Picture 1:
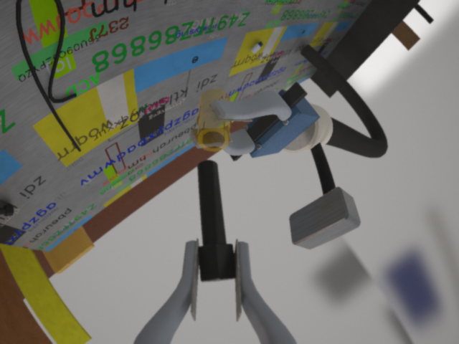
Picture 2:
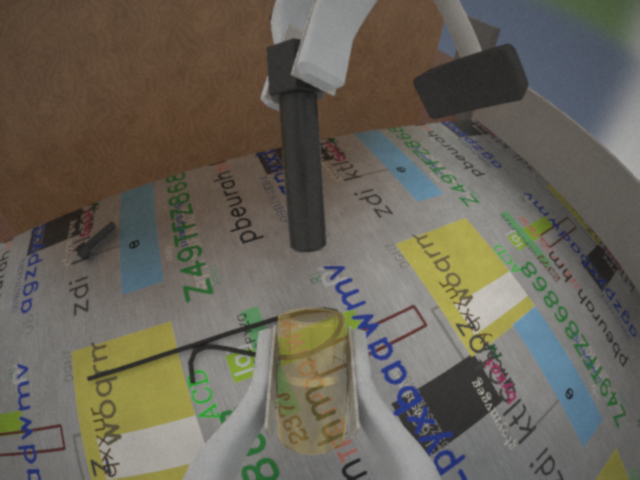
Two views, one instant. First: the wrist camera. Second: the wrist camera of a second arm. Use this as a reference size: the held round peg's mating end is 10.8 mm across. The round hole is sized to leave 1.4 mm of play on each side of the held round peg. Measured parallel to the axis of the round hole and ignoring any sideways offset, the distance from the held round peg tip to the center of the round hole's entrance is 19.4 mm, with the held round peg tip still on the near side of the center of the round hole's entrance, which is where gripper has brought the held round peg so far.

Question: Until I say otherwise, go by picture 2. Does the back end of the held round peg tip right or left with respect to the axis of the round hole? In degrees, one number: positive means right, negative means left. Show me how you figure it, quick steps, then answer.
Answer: Tip at (308, 248)
50 mm back along its center line: (296, 76)
If it were straight, that would be at (308, 86)
The difference has a component of 11.7 px left
At about 3.39 px/mm, that's 11.7 / 3.39 = 3.5 mm
Its back end leans asin(3.5 / 50) = 4° that way, so its tip points right
So: -4
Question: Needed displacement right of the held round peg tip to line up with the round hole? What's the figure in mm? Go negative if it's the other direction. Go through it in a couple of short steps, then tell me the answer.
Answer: Tip at (308, 248), round hole at (312, 315)
Gap along the axis ≈ 19.4 mm
Pushed straight in, it lands at (308, 313)
Its miss has a component of 3.5 px left
Scale that way ≈ 3.4 px/mm
Offset = 3.5 / 3.4 = 1.0 mm
So: 1.0
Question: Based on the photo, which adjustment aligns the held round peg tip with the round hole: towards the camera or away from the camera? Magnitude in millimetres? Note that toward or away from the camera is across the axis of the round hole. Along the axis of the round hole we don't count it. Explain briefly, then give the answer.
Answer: Picture 2: tip at (308, 248), round hole at (312, 315)
Picture 1: tip at (207, 164), round hole at (213, 140)
Let g be the gap along the axis, d the offset away from picture 2's camera, and s the offset to the right in picture 2
s ≈ -1.0 mm
In picture 2 it looks 19.3 mm out along the axis: 0.96 g + 0.28 d = 19.3
In picture 1 it looks -2.4 mm across the axis (right is positive): -0.87 d + 0.49 s = -2.4
Solving: g = 19.5 mm, d = 2.2 mm
So: towards, 2.2 mm
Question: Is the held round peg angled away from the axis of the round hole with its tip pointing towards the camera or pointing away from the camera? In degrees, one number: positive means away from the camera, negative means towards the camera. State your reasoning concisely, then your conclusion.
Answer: Tip at (308, 248)
50 mm back along its center line: (296, 76)
If it were straight, that would be at (308, 86)
The difference has a component of 13.5 px towards the camera
At about 1.51 px/mm, that's 13.5 / 1.51 = 8.9 mm
Its back end leans asin(8.9 / 50) = 10° that way, so its tip points away from the camera
So: 10
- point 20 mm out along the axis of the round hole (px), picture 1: (211, 165)
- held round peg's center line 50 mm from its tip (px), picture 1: (216, 261)
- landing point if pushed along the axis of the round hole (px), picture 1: (209, 139)
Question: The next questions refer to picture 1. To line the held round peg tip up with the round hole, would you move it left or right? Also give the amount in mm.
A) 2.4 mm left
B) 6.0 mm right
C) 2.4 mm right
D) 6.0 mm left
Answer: C
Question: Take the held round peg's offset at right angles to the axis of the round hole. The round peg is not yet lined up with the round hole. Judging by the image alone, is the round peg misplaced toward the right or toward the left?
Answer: Toward the left
